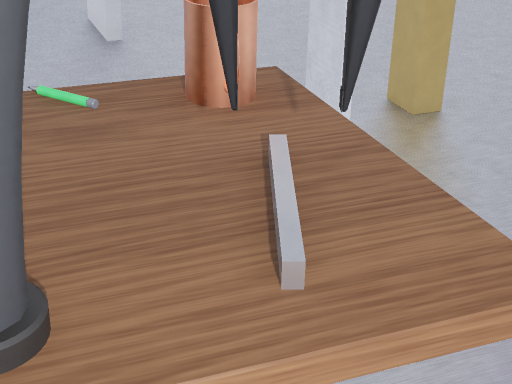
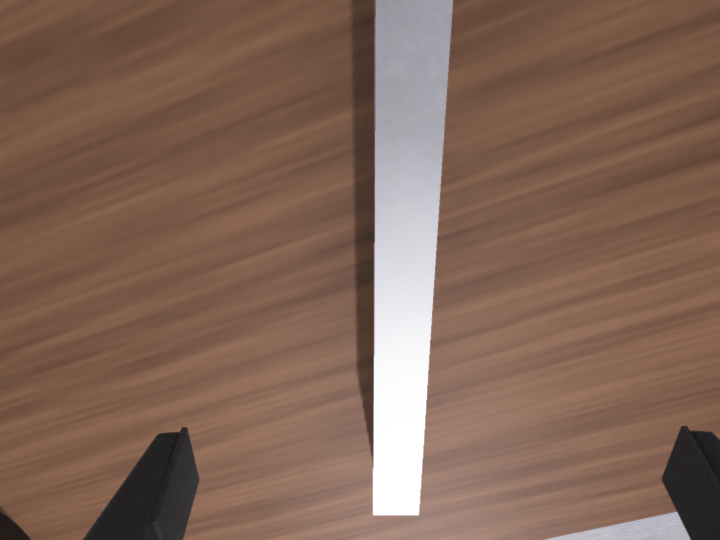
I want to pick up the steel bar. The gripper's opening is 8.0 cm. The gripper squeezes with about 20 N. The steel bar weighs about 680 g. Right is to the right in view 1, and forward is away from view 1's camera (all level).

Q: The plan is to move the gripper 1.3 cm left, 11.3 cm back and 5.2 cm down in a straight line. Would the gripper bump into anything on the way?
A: No.
